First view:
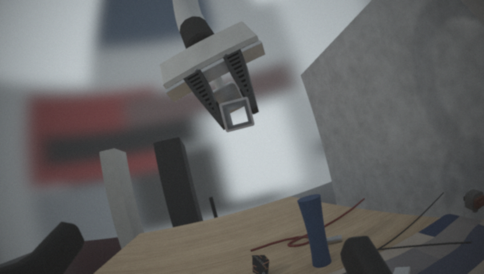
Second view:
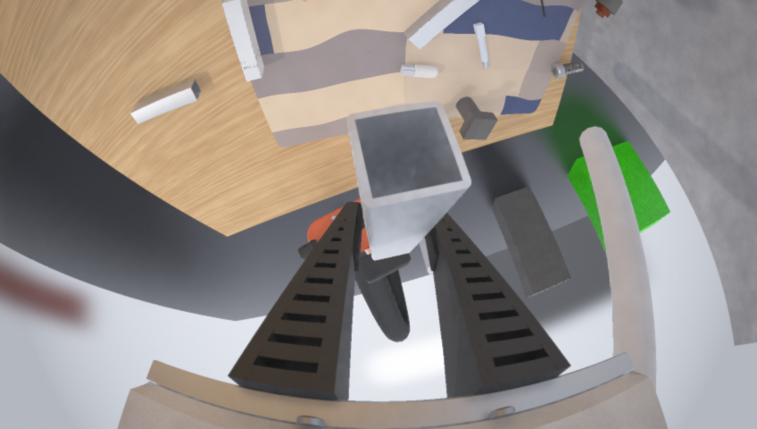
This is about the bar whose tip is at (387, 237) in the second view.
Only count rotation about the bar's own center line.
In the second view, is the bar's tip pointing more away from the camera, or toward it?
Away

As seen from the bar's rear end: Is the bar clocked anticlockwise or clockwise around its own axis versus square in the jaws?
Anticlockwise
